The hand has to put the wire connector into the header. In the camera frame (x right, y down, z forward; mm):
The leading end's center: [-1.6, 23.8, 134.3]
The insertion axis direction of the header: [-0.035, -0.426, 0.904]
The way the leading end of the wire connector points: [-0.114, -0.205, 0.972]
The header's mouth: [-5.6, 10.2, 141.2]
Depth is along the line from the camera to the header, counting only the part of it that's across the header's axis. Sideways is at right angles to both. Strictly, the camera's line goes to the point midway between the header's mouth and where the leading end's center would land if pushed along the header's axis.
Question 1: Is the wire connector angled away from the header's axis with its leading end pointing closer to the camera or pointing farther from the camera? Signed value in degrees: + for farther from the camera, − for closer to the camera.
+13
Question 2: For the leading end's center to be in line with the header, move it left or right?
left
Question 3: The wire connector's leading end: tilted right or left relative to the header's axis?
left
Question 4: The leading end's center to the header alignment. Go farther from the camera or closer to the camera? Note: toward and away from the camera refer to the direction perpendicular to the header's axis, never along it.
closer
